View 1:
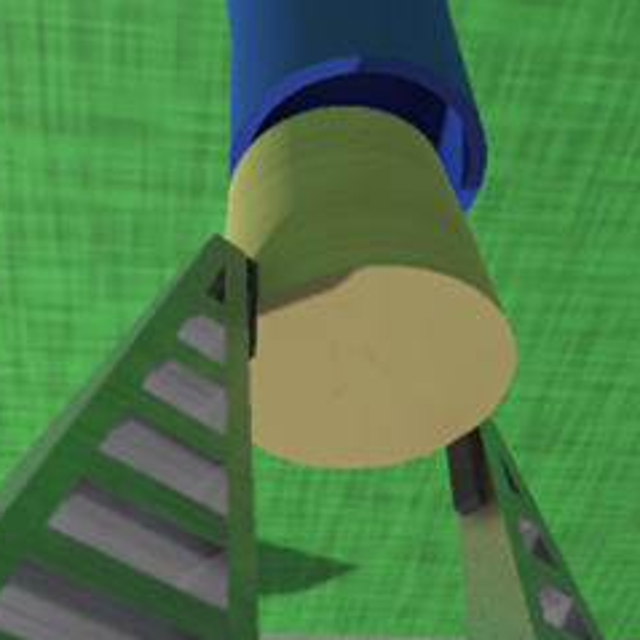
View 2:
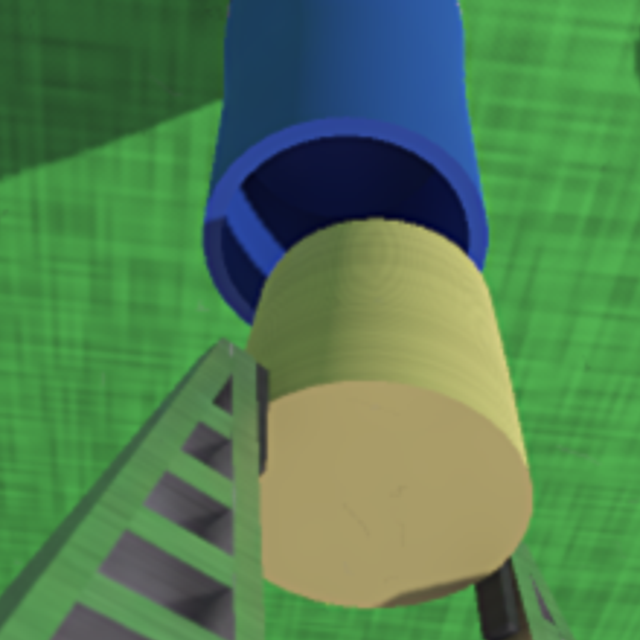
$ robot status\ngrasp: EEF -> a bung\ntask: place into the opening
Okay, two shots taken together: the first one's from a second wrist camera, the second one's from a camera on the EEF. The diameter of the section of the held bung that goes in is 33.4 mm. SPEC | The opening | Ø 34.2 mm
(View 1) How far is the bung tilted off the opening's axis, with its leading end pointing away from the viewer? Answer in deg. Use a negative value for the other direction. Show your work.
If it were straight, the bung would be seen about 38° from end-on
It's seen about 39° from end-on
Its rear end leans 39 - 38 = 1° away from the viewer, so its leading end points toward the viewer
Answer: -1
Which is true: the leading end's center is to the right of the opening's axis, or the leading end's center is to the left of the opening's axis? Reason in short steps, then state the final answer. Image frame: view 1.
Leading end at [336, 197], opening at [358, 169]
Gap along the axis ≈ 11.5 mm
Pushed straight in, it lands at [332, 150]
Its miss has a component of 23.5 px to the left
Scale that way ≈ 6.65 px/mm
Offset = 23.5 / 6.65 = 3.5 mm
Answer: Left
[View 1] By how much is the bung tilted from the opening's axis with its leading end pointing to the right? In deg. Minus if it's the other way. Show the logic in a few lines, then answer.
Leading end at [336, 197]
30 mm back along its center line: [362, 352]
If it were straight, that would be at [352, 349]
The difference has a component of 9.8 px to the right
At about 8.29 px/mm, that's 9.8 / 8.29 = 1.2 mm
Its rear end leans asin(1.2 / 30) = 2° that way, so its leading end points to the left
Answer: -2
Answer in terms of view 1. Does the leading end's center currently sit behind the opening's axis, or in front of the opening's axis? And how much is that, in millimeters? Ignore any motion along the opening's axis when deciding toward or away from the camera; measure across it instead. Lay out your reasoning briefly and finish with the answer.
View 1: leading end at [336, 197], opening at [358, 169]
View 2: leading end at [374, 319], opening at [344, 246]
Let g be the gap along the axis, d the offset away from view 1's camera, and s the offset to the right in view 1
s ≈ -3.5 mm
In view 1 it looks 3.5 mm out along the axis: 0.6 g + 0.8 d + 0.01 s = 3.5
In view 2 it looks 9.6 mm out along the axis: 0.56 g - 0.82 d + 0.08 s = 9.6
Solving: g = 11.5 mm, d = -4.2 mm
Answer: In front, 4.2 mm
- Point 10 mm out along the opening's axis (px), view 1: [363, 210]
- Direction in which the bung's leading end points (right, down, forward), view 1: [-0.07, -0.68, 0.73]
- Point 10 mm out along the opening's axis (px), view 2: [344, 289]
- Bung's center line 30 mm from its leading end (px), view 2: [369, 478]
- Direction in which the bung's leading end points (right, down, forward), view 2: [0.07, -0.64, 0.76]
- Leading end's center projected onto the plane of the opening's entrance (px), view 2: [373, 268]
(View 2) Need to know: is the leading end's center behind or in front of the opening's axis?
Behind
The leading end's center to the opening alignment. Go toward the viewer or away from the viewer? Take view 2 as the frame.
Toward
